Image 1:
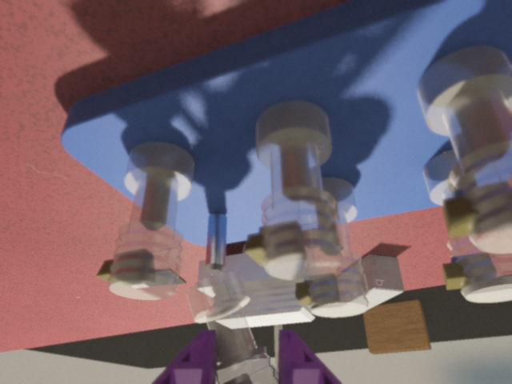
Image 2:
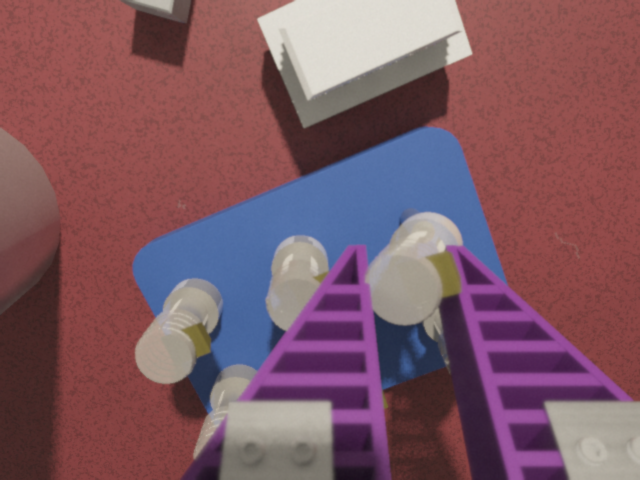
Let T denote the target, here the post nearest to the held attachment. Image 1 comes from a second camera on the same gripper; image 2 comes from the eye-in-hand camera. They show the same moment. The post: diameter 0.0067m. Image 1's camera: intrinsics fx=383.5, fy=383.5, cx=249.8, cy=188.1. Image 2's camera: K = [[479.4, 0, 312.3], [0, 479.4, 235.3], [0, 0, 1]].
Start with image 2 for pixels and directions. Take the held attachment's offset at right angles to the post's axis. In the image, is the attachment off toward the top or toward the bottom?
Bottom
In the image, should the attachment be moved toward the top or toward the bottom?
Top
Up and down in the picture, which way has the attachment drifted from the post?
Down
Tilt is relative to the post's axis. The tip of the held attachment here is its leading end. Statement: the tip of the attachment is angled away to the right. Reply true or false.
true
